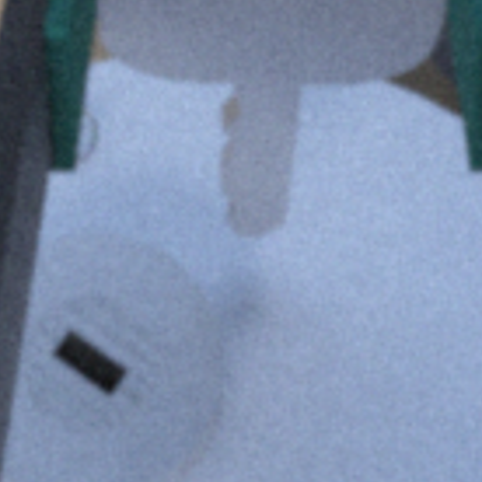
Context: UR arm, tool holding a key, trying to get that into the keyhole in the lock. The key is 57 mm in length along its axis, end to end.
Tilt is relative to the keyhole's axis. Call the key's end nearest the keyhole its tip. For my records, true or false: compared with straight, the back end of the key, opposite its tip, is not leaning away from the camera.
False
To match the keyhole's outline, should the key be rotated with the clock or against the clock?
with
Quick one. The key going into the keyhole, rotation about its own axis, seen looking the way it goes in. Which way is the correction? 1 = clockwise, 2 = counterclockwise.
1
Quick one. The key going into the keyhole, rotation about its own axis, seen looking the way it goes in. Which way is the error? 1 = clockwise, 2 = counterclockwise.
2
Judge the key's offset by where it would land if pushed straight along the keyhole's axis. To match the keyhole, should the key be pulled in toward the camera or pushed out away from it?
Pulled in
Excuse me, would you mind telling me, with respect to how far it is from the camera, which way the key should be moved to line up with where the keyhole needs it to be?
Nearer the camera
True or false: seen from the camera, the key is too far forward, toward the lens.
False
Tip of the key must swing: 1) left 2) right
2
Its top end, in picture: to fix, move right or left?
left
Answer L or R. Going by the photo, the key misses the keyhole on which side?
R
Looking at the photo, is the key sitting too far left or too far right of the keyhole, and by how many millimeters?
Too far right, 15.3 mm
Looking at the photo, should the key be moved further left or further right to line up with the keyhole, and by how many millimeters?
Further left, 15.3 mm
